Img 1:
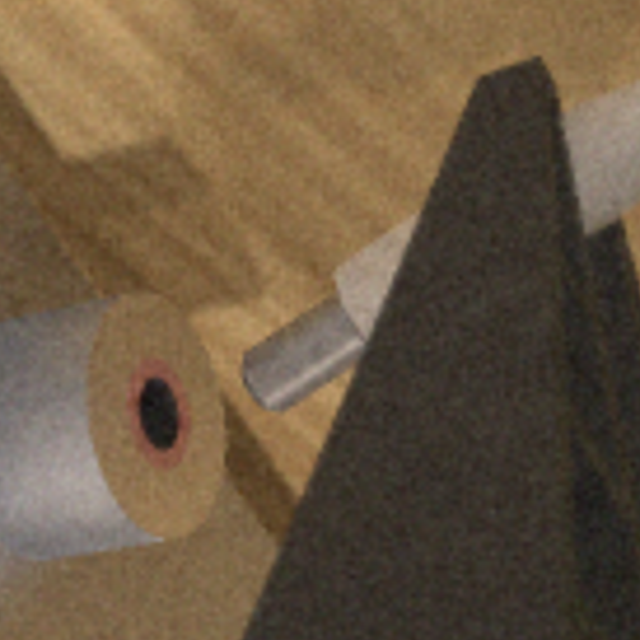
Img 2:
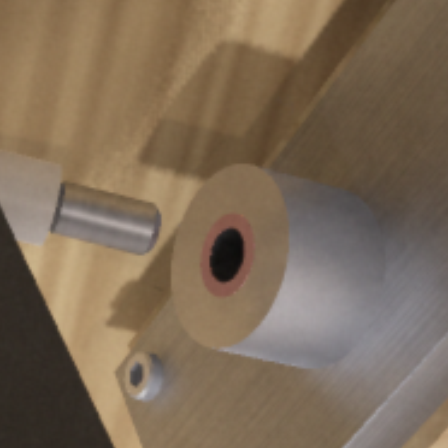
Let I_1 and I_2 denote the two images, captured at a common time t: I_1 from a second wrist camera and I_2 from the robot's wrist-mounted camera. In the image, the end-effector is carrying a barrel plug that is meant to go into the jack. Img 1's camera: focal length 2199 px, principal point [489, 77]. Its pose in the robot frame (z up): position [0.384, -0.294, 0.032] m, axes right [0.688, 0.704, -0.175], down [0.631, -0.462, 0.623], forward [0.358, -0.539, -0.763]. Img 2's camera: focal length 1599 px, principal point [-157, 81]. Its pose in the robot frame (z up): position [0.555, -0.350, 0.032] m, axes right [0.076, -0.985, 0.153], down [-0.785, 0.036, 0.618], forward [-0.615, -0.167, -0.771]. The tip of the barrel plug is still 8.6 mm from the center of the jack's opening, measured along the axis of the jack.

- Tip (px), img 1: [257, 387]
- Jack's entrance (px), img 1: [159, 414]
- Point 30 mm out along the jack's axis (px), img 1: [506, 347]
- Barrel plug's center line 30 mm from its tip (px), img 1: [574, 176]
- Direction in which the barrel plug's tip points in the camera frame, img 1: [-0.80, 0.55, 0.24]
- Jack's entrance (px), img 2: [227, 255]
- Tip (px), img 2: [155, 231]
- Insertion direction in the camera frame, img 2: [0.90, 0.24, 0.37]
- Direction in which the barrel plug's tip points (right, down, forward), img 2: [0.97, 0.24, 0.00]
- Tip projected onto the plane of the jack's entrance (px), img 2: [224, 248]
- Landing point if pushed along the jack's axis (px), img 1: [163, 405]

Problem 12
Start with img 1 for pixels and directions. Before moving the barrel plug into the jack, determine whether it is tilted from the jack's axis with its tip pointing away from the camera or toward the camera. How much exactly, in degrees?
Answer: Toward, 5 degrees

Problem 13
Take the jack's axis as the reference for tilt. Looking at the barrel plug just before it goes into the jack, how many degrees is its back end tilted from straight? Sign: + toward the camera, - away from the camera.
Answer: -5°

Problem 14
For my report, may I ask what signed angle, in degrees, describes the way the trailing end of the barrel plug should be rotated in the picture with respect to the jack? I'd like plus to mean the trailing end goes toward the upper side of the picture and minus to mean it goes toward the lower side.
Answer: -21°

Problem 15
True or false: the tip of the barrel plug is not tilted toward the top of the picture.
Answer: True

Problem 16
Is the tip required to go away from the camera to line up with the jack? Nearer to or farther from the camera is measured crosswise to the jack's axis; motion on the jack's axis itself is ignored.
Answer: No

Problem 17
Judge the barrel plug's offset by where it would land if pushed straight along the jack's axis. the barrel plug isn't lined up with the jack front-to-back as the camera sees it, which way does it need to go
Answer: forward, toward the camera
